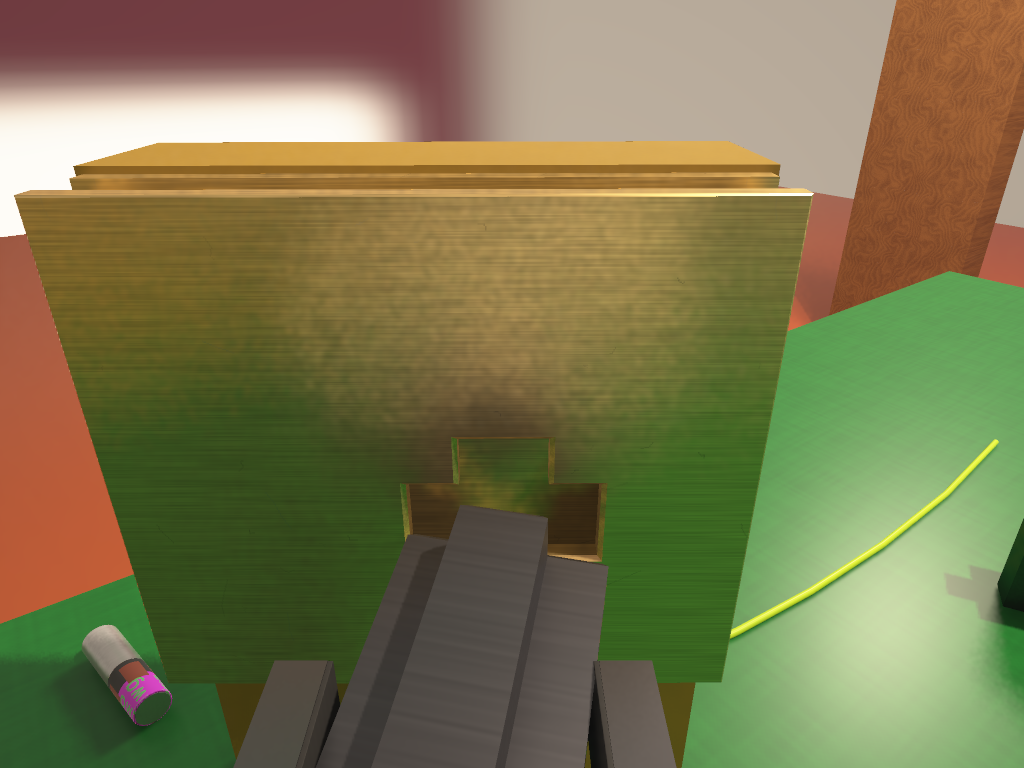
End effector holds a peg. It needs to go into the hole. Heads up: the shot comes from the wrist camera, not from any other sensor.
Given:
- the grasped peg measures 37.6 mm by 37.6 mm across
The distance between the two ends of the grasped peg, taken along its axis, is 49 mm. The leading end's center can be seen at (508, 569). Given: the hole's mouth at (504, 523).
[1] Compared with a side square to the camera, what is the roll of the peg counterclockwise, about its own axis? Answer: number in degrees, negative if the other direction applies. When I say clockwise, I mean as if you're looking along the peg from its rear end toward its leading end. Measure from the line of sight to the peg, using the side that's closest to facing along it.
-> 10
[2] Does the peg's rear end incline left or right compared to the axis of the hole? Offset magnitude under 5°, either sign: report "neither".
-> Left
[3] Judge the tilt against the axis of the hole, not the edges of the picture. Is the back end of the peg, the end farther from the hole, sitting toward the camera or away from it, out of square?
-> Away from it
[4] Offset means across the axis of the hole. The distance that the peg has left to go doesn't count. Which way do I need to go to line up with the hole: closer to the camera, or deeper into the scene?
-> Deeper into the scene.
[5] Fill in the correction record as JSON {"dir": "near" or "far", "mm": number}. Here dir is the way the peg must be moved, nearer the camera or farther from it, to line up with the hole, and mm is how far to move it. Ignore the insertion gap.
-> {"dir": "far", "mm": 1.1}
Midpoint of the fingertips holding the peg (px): (465, 700)
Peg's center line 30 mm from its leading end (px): (468, 727)
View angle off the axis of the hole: 38°
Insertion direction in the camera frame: [0.00, -0.44, 0.90]
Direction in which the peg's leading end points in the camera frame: [0.21, -0.64, 0.74]
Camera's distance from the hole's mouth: 14.9 cm
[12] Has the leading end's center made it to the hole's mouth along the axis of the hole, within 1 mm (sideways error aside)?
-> No
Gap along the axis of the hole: 15.4 mm
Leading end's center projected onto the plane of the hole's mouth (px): (508, 519)
